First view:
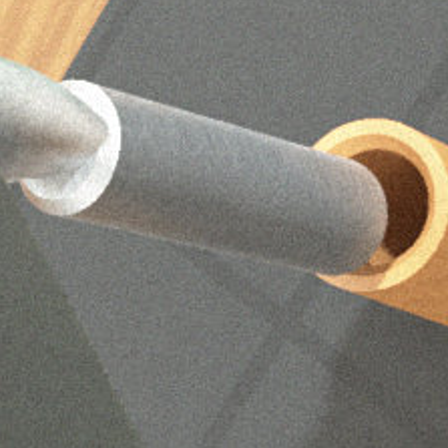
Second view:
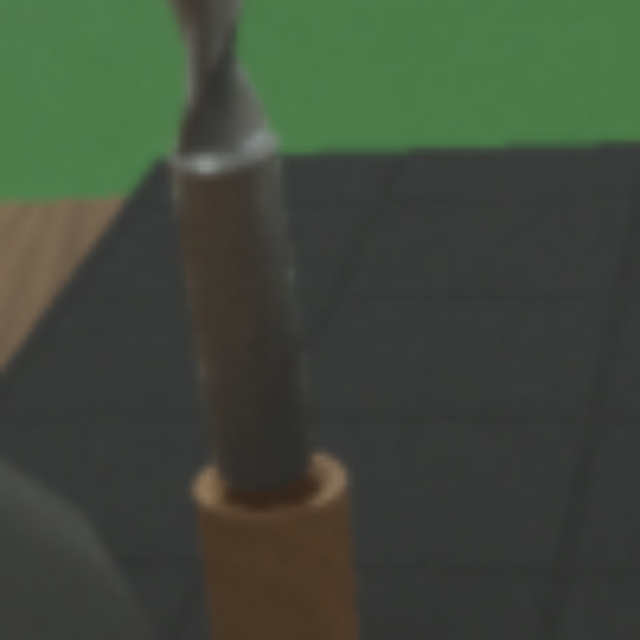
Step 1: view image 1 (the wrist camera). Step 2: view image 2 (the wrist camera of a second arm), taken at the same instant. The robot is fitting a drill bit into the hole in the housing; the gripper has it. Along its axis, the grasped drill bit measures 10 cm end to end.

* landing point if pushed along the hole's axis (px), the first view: [354, 223]
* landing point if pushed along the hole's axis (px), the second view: [266, 491]
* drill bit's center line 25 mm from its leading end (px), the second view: [241, 292]
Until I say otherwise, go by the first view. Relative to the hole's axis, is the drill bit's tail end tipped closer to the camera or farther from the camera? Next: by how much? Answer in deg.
1° farther
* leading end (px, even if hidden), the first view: [340, 218]
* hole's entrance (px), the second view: [270, 482]
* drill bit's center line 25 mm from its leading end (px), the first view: [193, 180]
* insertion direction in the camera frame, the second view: [0.15, 0.89, 0.43]
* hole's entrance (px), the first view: [366, 204]
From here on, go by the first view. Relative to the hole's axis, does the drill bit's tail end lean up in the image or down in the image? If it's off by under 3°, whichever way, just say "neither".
down
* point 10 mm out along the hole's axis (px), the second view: [263, 411]
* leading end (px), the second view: [264, 471]
